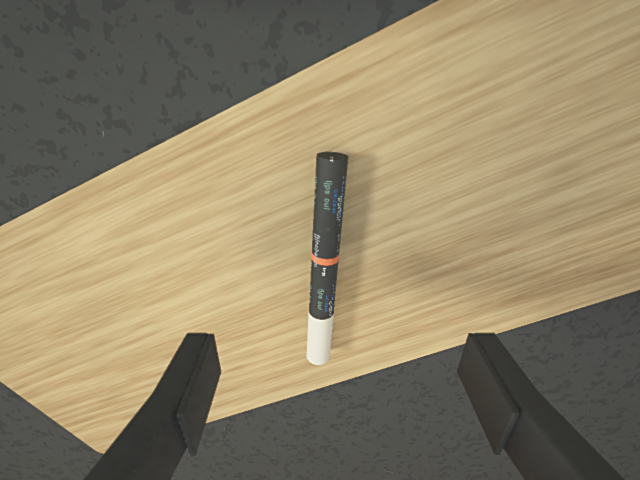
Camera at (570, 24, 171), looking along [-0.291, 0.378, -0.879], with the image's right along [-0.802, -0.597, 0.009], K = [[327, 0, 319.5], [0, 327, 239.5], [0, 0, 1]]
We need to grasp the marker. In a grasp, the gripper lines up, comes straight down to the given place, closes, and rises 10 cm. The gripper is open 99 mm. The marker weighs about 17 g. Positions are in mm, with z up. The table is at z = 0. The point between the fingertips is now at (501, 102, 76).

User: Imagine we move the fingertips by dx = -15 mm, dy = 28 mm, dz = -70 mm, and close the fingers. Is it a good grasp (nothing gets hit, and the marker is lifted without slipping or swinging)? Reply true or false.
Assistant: true

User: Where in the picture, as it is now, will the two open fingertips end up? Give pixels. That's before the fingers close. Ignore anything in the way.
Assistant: (247, 302) and (402, 302)
